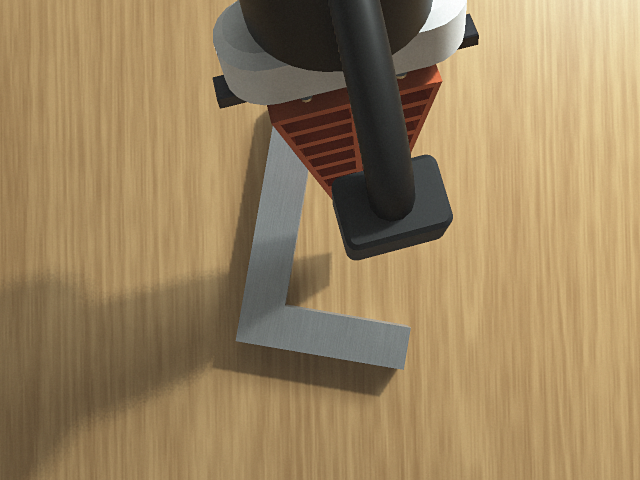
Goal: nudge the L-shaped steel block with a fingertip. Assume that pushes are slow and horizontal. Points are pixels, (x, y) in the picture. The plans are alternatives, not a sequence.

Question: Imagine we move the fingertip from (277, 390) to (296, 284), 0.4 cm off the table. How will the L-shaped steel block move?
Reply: It slides along with almost no turn.

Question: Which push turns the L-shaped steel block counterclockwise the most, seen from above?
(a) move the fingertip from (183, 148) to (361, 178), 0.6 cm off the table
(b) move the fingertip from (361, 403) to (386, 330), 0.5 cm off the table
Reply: (b)

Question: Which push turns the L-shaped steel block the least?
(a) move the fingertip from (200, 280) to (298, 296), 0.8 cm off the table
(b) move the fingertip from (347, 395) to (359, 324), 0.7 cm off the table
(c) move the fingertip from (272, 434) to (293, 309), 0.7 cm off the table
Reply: (c)

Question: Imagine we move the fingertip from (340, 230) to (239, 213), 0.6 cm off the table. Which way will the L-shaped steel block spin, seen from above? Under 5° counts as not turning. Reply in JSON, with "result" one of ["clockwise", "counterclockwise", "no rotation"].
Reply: {"result": "counterclockwise"}

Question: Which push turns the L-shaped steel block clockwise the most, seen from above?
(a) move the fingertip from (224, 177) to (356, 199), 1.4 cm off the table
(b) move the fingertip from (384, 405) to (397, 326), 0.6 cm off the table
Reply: (a)

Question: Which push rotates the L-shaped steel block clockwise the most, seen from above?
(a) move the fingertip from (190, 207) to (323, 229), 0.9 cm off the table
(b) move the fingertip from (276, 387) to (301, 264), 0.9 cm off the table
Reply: (a)
